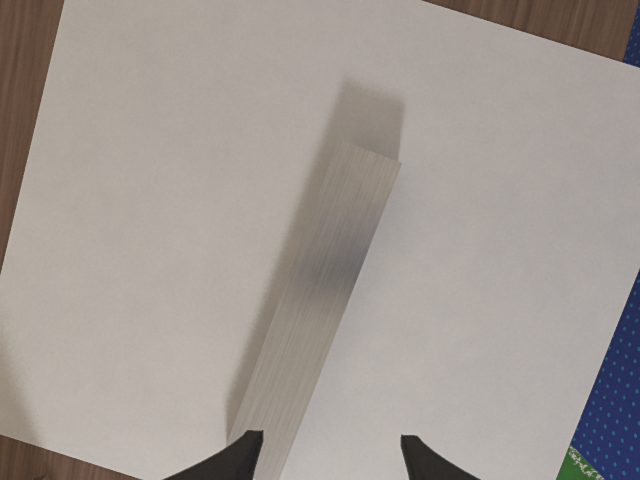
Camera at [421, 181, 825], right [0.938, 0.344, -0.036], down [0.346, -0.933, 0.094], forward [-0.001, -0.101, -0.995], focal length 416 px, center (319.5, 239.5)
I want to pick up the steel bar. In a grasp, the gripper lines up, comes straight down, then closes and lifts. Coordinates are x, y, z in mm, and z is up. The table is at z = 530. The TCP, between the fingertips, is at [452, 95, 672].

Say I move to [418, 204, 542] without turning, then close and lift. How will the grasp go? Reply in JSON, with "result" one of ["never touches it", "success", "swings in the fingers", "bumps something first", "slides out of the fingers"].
{"result": "bumps something first"}

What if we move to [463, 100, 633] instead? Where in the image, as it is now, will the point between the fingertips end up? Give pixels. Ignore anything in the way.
[358, 390]

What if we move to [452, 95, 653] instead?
[331, 412]

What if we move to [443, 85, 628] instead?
[307, 398]

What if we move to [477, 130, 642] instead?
[410, 349]

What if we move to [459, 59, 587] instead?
[322, 414]

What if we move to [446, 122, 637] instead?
[340, 338]

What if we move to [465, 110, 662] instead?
[376, 403]

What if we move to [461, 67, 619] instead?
[330, 433]
